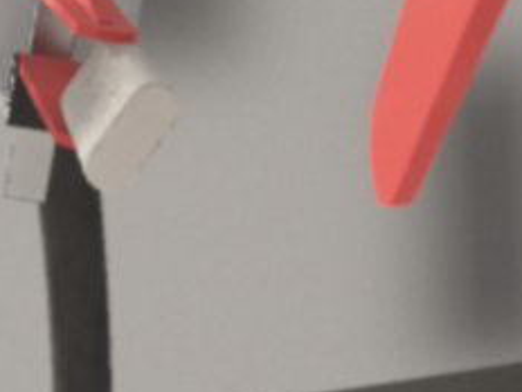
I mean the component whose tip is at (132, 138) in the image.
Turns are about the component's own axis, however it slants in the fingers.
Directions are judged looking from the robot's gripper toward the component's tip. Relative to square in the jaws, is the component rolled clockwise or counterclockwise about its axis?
counterclockwise
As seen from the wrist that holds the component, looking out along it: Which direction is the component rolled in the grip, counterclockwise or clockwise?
counterclockwise
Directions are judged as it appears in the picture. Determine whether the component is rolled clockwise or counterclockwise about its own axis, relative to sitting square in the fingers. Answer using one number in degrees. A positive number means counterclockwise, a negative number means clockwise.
-26
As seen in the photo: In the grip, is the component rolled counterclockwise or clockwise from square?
clockwise
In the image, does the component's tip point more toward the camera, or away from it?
toward
